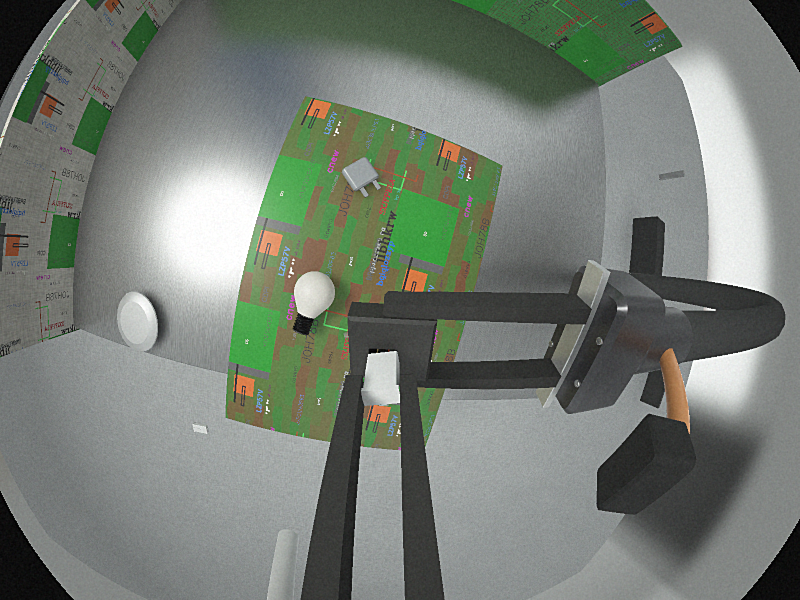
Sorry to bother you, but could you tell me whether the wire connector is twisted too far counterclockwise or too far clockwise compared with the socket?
Counterclockwise

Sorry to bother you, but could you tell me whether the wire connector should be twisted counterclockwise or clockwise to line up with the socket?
Clockwise

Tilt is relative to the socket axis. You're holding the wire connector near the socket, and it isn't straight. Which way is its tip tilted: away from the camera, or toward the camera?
away

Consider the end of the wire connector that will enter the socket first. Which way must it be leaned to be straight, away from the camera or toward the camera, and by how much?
Toward the camera, 5°

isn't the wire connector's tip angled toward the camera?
no

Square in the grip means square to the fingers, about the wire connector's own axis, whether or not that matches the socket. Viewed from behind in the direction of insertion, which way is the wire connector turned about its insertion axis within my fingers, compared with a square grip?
Anticlockwise

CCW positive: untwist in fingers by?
-6°

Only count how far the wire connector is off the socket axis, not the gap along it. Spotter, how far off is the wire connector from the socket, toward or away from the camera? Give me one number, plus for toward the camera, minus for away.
+1.6 mm
